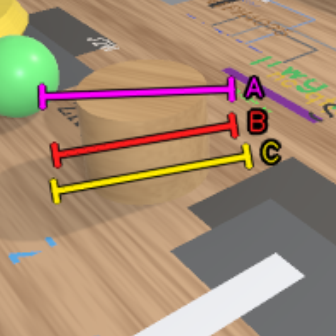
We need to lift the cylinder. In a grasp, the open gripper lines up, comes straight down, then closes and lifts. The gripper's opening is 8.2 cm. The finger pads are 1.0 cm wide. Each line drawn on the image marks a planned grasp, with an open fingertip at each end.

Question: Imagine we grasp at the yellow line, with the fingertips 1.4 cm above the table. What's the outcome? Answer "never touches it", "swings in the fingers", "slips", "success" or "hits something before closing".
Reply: slips
